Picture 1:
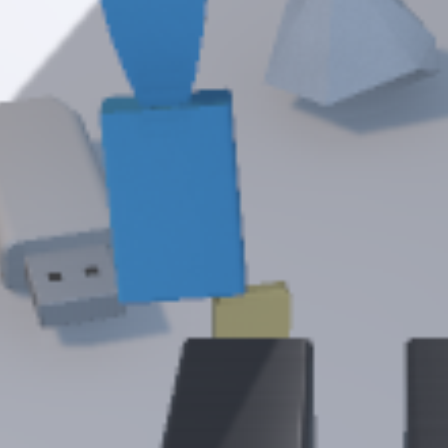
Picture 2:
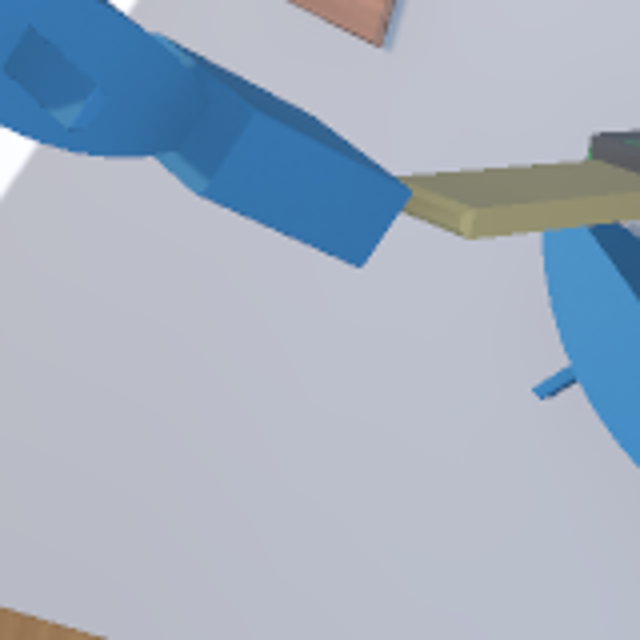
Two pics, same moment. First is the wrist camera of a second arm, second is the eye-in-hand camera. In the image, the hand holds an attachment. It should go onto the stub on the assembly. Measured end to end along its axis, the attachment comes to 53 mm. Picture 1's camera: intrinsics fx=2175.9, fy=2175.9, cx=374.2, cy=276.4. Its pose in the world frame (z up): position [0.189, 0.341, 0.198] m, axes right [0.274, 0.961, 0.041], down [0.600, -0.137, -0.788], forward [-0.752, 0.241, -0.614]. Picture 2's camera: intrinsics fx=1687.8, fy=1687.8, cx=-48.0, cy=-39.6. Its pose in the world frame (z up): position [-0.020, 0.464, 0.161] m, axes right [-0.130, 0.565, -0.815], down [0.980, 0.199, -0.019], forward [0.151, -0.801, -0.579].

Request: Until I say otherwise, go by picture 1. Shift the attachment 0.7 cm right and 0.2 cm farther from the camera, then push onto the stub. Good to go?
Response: No. Swing the attachment's back end 5° right and 20° closer to the camera, pivoting on its leading end. Roll it 13° counterclockwise, as seen from its back end. Then make that move, and push it straight on.
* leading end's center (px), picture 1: (183, 289)
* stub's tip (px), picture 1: (251, 289)
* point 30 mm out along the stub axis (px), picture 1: (253, 46)
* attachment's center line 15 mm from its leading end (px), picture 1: (170, 149)
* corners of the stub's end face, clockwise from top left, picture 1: (218, 290), (281, 281), (283, 288), (220, 297)
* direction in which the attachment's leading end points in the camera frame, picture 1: [0.06, 0.95, 0.31]
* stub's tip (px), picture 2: (424, 208)
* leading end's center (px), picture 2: (335, 189)
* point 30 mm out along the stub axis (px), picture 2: (132, 237)
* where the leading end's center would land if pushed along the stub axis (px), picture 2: (351, 188)
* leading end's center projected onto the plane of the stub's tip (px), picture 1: (183, 303)
